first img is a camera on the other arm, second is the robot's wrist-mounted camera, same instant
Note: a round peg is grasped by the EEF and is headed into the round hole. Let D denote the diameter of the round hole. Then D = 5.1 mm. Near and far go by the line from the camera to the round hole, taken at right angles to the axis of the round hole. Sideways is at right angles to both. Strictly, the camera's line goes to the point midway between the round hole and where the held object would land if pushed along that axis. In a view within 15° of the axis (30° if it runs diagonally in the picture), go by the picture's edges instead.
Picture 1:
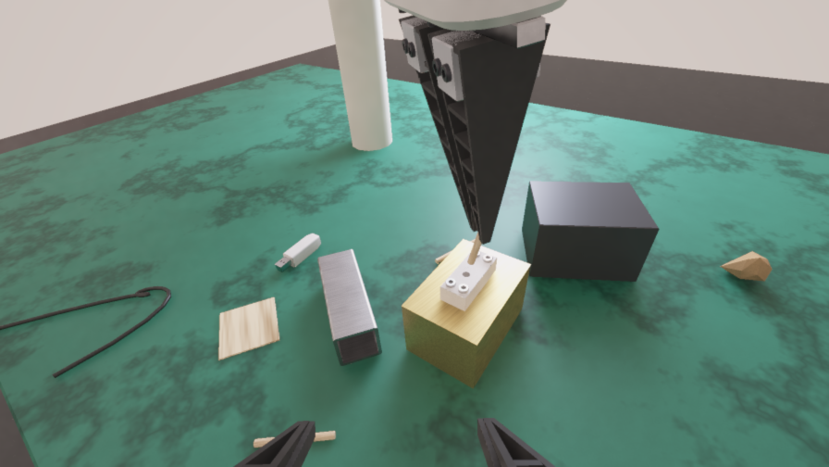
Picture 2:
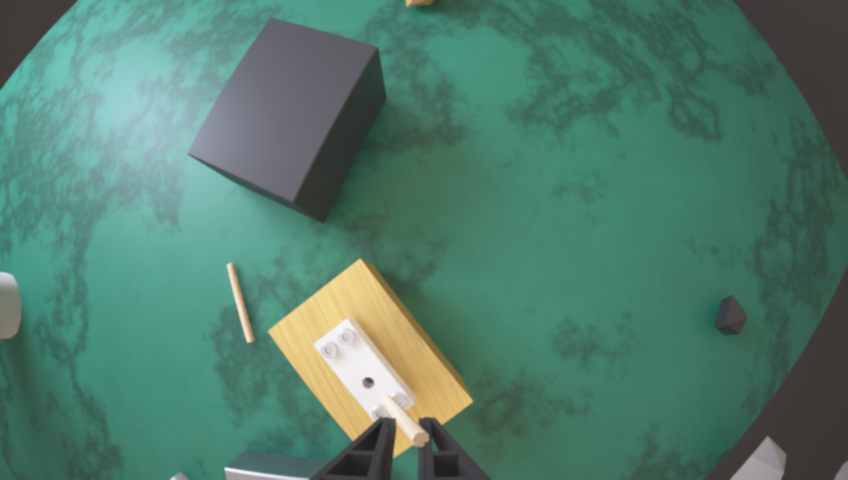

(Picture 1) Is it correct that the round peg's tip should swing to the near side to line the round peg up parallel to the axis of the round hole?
yes

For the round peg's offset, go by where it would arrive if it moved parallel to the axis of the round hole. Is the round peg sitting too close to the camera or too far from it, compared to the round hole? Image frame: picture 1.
Too close

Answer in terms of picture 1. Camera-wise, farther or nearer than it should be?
Nearer

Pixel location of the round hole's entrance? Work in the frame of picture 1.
(466, 274)

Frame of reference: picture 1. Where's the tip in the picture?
(470, 262)

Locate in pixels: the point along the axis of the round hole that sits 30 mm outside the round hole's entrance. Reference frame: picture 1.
(467, 237)

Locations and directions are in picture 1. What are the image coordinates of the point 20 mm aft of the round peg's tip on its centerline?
(478, 241)

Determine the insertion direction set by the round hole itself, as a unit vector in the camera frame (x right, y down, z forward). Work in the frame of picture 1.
[0.05, 0.79, 0.62]

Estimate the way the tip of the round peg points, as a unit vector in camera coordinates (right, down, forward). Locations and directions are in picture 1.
[-0.09, 0.63, 0.77]

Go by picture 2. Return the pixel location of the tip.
(387, 400)

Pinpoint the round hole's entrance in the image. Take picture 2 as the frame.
(368, 382)

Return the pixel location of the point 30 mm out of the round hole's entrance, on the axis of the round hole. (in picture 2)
(356, 404)

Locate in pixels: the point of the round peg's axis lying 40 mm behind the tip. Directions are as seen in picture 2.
(414, 431)

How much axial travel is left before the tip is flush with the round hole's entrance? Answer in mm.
18.9 mm

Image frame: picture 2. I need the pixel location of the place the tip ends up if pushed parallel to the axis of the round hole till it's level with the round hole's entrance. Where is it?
(391, 387)

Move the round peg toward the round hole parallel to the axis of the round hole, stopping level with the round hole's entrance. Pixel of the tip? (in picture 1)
(469, 284)

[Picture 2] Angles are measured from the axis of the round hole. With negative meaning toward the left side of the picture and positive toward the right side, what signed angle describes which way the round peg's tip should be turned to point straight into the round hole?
+12°
